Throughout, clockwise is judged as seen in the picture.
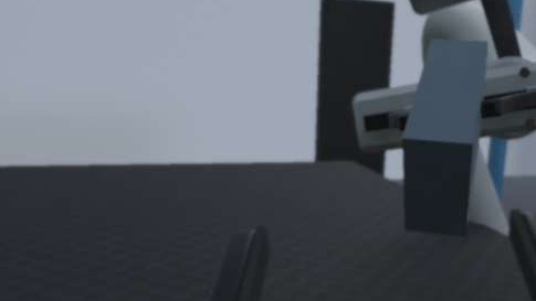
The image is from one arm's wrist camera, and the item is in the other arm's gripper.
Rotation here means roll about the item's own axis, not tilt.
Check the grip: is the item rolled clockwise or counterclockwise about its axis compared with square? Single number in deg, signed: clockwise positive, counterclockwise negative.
+16
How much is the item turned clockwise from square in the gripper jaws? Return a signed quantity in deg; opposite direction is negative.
+16
